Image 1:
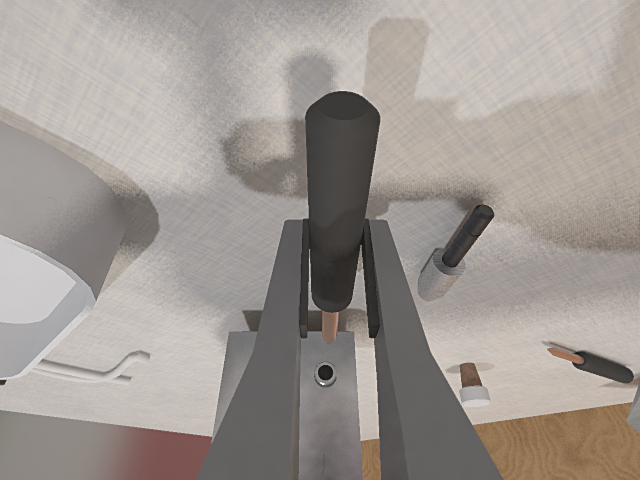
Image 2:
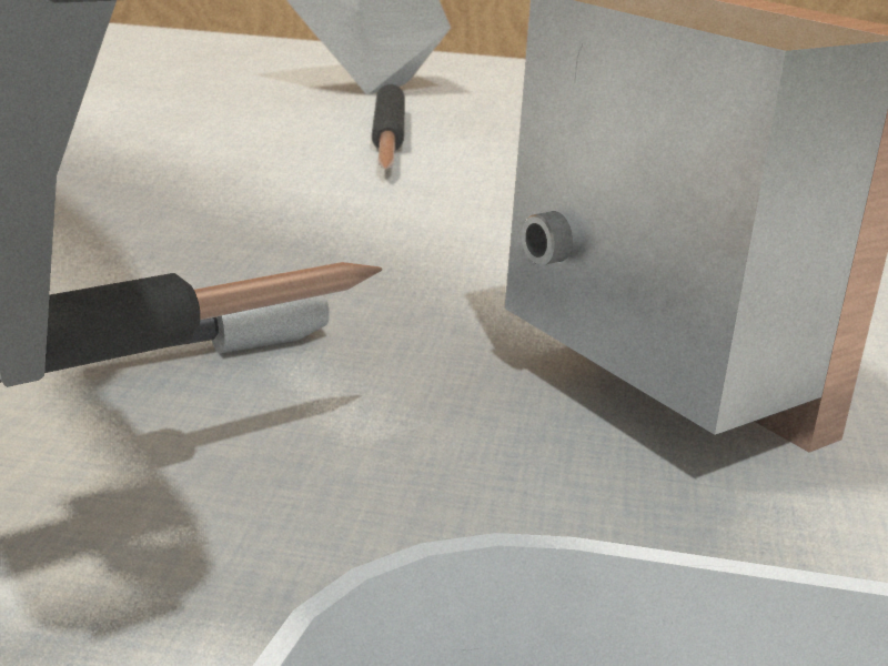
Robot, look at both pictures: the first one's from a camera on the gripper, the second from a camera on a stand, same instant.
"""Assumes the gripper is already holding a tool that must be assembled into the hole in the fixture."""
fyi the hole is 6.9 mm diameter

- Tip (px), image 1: (328, 343)
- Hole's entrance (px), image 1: (325, 372)
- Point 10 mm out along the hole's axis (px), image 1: (325, 365)
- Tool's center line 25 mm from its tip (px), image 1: (330, 313)
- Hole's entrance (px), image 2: (536, 240)
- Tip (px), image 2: (381, 268)
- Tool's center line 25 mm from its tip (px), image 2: (253, 293)
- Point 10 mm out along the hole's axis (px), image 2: (495, 248)
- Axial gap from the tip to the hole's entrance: 35 mm
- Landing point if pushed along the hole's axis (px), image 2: (533, 239)
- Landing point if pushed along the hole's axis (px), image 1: (327, 372)
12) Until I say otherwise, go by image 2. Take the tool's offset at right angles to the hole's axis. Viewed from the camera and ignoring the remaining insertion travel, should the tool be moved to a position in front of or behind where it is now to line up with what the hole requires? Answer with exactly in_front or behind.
in_front
